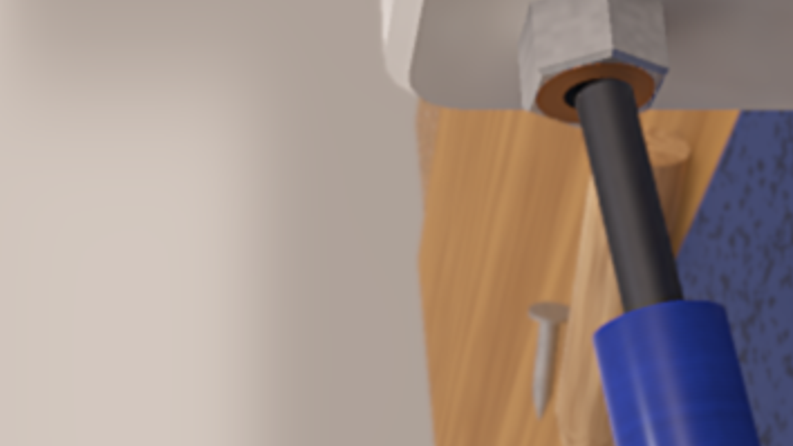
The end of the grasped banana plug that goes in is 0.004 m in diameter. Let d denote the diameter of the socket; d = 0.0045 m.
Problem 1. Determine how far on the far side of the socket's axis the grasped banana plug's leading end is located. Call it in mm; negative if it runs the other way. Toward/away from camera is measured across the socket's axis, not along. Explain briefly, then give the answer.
Tip at x=602, y=88, socket at x=594, y=94
Gap along the axis ≈ 1.2 mm
Pushed straight in, it lands at x=600, y=73
Its miss has a component of 19.6 px nearer to the camera
Scale that way ≈ 7.2 px/mm
Offset = 19.6 / 7.2 = 2.7 mm
=> -2.7
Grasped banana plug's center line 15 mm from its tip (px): x=648, y=284
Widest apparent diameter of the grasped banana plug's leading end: 42 px
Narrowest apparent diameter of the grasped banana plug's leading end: 19 px
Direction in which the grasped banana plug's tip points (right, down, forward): [-0.12, -0.93, 0.35]
